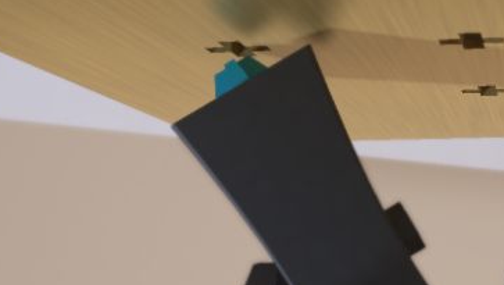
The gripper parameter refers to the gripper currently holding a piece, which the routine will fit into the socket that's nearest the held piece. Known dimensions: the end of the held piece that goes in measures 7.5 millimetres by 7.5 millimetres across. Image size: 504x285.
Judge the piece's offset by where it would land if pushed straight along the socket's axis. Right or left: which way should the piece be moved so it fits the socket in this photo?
right

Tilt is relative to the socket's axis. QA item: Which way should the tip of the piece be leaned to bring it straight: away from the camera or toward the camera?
The tip should be leaned 7° toward the camera.

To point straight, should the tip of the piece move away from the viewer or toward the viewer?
toward

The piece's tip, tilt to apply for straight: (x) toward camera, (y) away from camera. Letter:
x

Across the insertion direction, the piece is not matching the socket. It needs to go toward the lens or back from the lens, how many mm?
Back from the lens, 1.5 mm.

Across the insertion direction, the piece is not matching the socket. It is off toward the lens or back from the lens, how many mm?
Toward the lens, 1.5 mm.

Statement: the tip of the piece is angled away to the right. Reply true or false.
false

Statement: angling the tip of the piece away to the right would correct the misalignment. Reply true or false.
true

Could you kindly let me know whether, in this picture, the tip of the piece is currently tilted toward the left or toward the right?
The tip is tilted toward the left.
